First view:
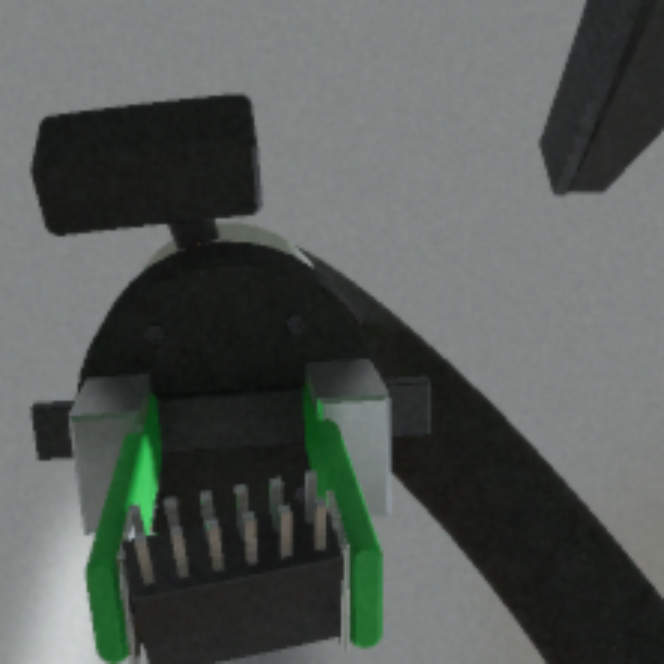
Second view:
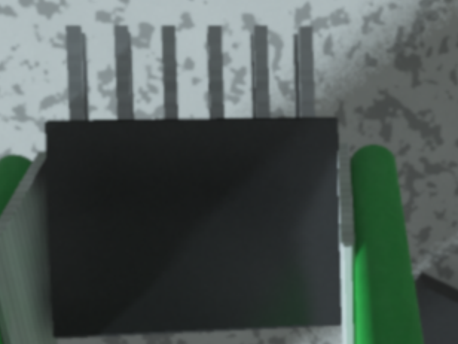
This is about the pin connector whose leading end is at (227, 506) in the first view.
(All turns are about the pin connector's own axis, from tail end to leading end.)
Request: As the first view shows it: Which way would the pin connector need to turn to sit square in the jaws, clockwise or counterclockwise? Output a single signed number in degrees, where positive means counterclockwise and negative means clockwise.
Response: -9.2
